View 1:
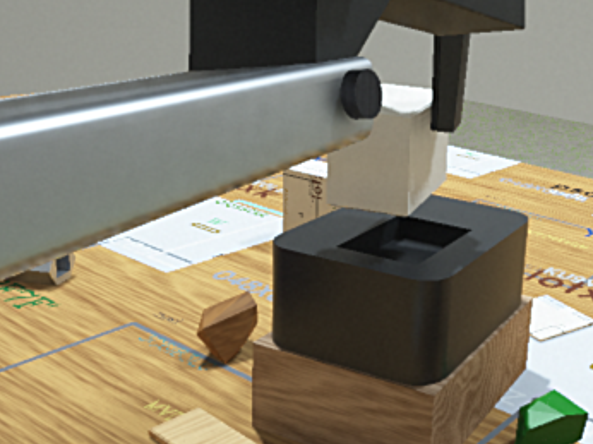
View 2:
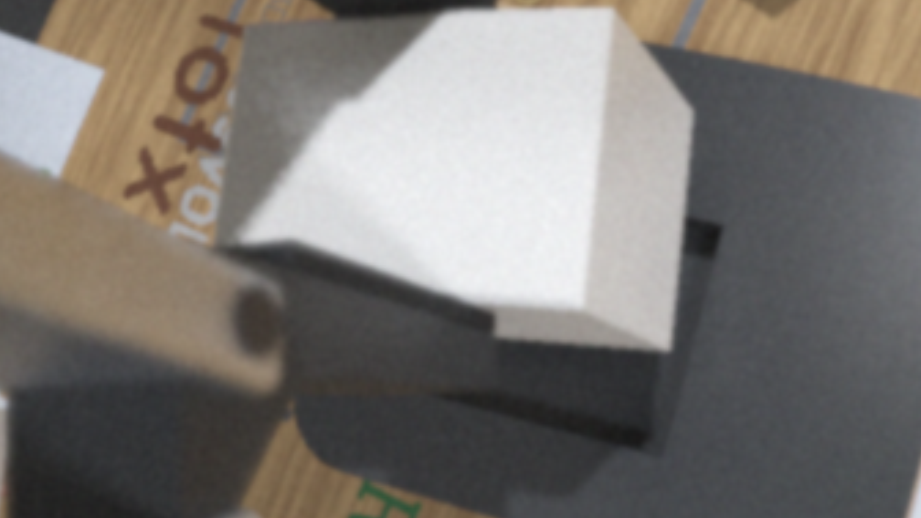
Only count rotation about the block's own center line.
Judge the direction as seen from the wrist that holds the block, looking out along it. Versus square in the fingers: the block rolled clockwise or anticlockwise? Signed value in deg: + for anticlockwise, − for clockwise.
-7
